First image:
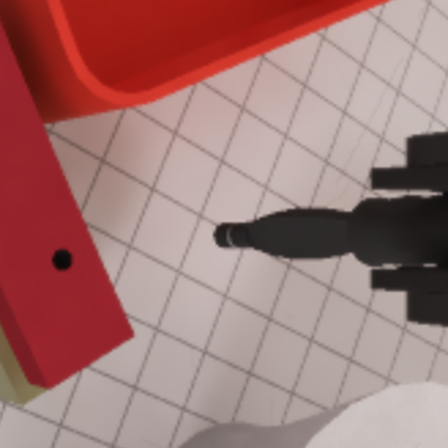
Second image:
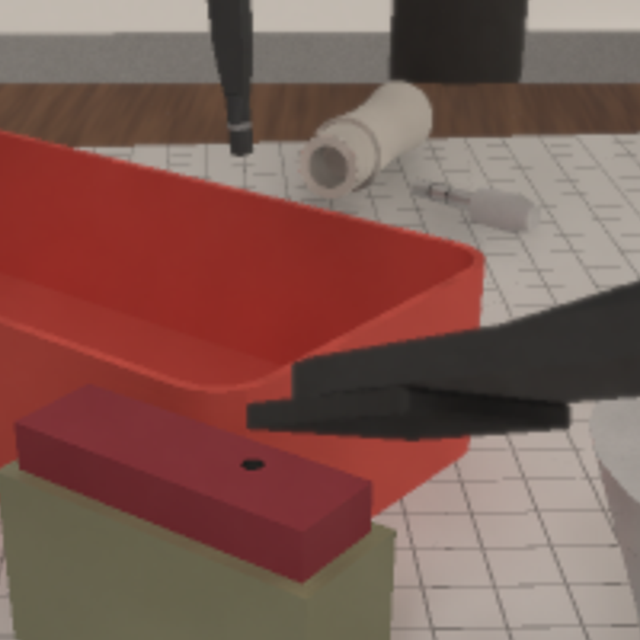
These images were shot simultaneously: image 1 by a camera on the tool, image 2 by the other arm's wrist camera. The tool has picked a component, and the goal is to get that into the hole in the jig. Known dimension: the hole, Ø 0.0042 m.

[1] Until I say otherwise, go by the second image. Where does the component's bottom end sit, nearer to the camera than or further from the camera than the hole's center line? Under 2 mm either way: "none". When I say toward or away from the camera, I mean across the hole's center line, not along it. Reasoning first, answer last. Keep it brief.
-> The second image: tip at [242, 152], hole at [252, 464]
The first image: tip at [224, 235], hole at [62, 259]
Let g be the gap along the axis, d the offset away from the second image's camera, and s the offset to the right in the second image
s ≈ -1.4 mm
In the second image it looks 49.0 mm out along the axis: 0.88 g + 0.48 d = 49.0
In the first image it looks -4.6 mm across the axis (down is positive): -0.92 d + 0.39 s = -4.6
Solving: g = 53.3 mm, d = 4.4 mm
Final answer: further
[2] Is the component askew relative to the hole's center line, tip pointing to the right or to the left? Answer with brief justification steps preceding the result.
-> Tip at [242, 152]
20 mm back along its center line: [230, 20]
If it were straight, that would be at [240, 19]
The difference has a component of 10.2 px to the left
At about 6.69 px/mm, that's 10.2 / 6.69 = 1.5 mm
Its rear end leans asin(1.5 / 20) = 4° that way, so its tip points to the right
Final answer: right
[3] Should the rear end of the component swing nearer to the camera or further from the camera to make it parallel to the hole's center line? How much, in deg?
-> further, 1°
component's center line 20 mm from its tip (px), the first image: [298, 233]
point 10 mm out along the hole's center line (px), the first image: [86, 261]
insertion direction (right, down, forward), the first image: [-0.63, 0.00, 0.78]
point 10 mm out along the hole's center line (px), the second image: [252, 412]
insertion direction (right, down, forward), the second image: [0.03, 0.85, 0.53]
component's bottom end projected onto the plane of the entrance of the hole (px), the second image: [244, 452]
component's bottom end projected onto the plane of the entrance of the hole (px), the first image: [65, 235]
